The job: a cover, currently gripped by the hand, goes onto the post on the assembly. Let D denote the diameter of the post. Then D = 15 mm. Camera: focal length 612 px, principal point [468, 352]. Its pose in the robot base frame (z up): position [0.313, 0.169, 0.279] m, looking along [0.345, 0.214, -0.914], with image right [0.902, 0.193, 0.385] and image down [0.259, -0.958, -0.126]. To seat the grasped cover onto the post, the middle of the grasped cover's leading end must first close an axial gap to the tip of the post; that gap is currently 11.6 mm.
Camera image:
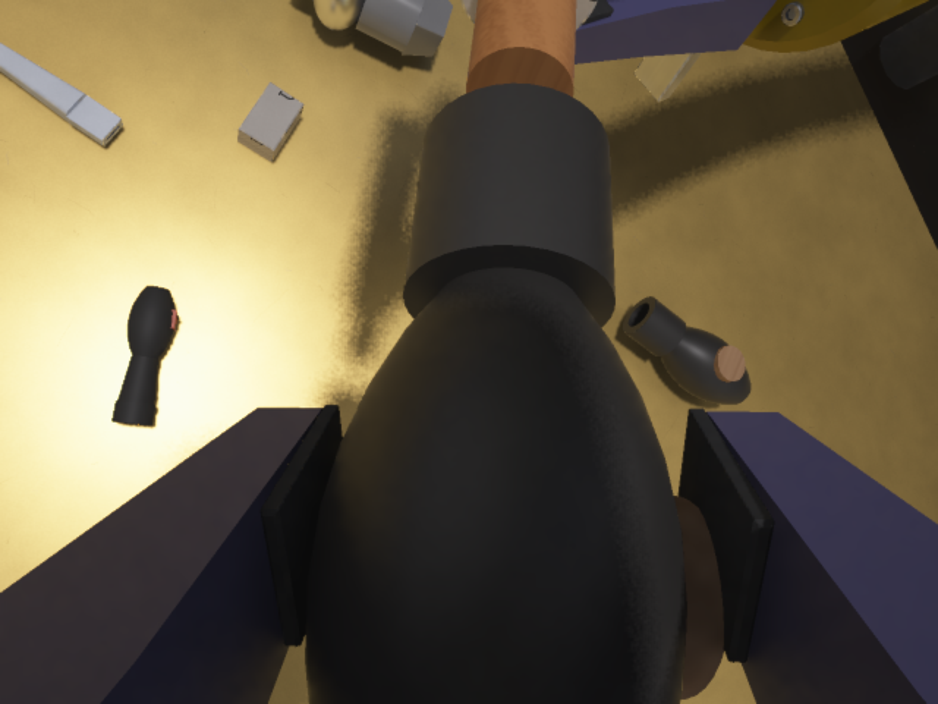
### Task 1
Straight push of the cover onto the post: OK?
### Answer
Yes. It's lined up and straight, so slide it straight on.
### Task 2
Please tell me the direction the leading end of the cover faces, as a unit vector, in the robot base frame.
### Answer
[-0.02, 0.97, -0.25]
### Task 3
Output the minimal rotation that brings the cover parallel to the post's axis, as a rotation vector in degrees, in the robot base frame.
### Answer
[1, 0, -1]
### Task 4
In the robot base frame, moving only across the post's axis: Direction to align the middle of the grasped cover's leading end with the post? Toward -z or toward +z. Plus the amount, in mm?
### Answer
0.1 mm -z
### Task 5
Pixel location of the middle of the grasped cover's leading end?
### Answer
[514, 158]
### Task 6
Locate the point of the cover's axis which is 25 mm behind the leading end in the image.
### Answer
[506, 326]
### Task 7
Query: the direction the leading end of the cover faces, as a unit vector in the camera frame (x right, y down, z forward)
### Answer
[0.07, -0.90, 0.43]
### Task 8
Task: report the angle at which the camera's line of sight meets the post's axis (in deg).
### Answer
42
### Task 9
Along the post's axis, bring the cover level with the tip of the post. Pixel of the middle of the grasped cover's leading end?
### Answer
[520, 94]
